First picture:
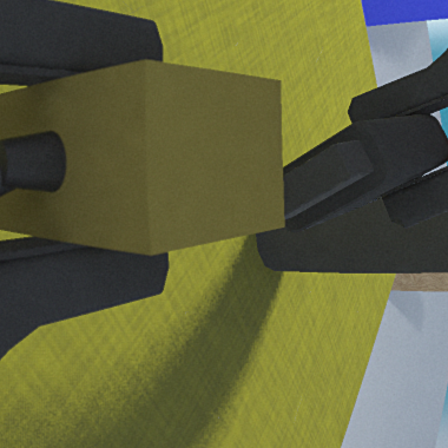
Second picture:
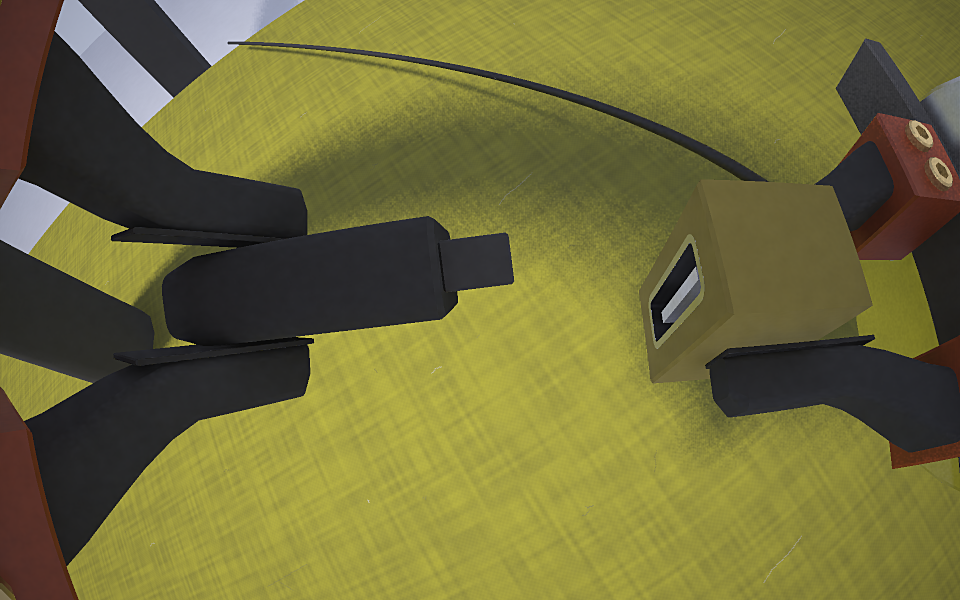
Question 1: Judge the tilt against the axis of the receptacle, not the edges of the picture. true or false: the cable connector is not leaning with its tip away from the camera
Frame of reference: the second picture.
false
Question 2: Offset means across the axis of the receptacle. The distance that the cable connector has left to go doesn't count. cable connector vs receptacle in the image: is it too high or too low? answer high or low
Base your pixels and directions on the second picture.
high
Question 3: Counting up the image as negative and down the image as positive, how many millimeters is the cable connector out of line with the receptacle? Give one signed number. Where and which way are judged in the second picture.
-5.6 mm
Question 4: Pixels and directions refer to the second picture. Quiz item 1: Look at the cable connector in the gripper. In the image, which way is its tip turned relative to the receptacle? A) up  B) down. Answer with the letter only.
A
